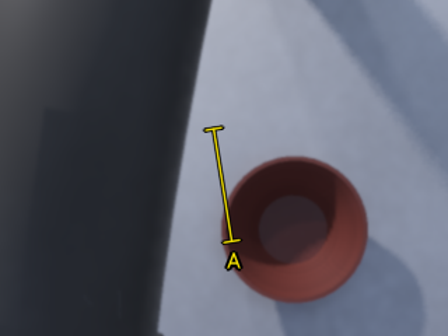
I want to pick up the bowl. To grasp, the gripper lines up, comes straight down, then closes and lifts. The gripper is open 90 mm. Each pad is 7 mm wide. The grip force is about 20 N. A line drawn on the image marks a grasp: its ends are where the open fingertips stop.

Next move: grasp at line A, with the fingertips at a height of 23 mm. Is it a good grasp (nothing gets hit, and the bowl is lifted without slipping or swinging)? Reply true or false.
false
